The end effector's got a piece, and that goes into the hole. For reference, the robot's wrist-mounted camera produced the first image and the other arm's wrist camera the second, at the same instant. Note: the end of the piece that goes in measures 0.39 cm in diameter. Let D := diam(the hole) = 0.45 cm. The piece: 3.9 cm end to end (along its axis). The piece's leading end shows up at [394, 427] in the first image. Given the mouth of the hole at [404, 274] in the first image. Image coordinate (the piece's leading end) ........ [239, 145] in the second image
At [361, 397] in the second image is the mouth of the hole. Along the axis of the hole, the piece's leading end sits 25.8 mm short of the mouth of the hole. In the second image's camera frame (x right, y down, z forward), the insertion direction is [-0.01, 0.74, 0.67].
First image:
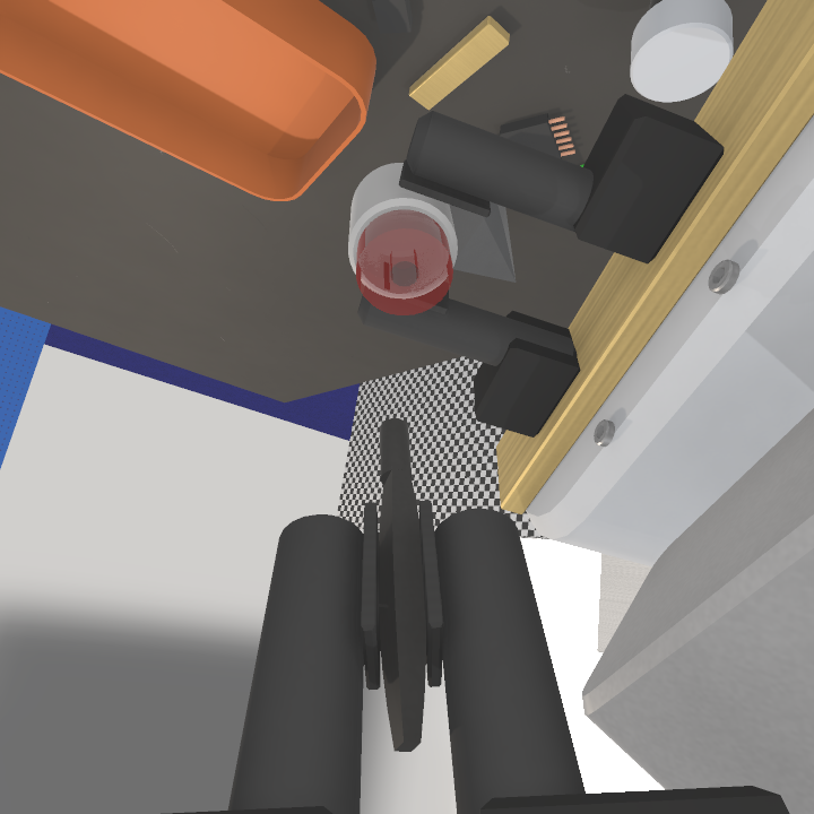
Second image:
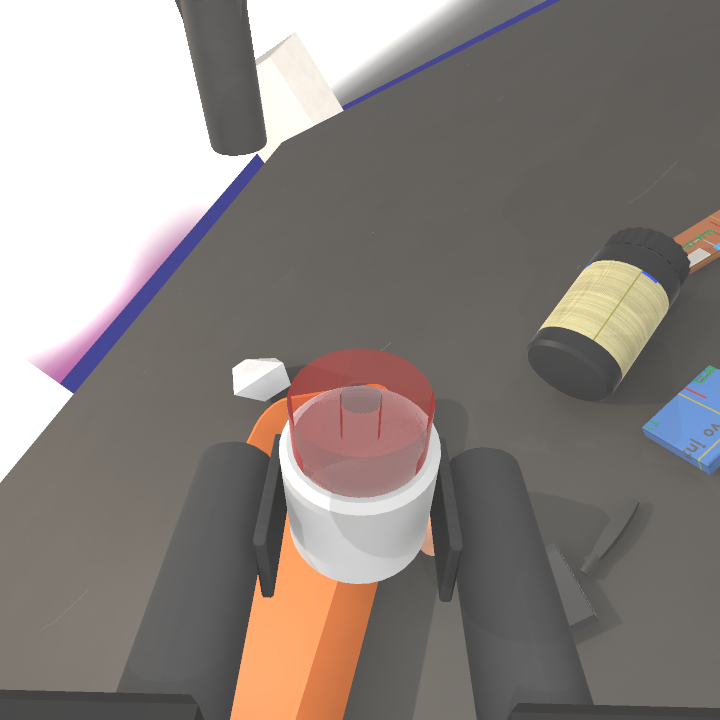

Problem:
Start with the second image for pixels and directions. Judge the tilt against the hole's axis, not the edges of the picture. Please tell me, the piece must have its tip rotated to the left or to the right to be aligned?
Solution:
To the left.
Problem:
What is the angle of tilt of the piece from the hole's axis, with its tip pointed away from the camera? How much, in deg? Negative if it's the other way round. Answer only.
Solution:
1
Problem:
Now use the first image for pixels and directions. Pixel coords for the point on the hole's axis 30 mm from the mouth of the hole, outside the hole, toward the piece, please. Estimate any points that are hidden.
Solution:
[413, 400]
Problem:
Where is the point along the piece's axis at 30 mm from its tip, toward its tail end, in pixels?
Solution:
[403, 650]
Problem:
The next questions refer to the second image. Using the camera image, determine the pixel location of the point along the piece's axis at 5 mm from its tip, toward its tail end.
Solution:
[224, 66]
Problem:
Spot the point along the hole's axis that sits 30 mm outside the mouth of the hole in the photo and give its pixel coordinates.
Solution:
[368, 80]
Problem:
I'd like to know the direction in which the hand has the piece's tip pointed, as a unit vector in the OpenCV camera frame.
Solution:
[0.03, 0.73, 0.69]
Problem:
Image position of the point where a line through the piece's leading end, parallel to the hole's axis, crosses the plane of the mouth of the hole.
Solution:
[275, 398]
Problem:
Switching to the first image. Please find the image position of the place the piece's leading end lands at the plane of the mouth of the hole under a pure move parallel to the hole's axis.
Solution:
[390, 320]
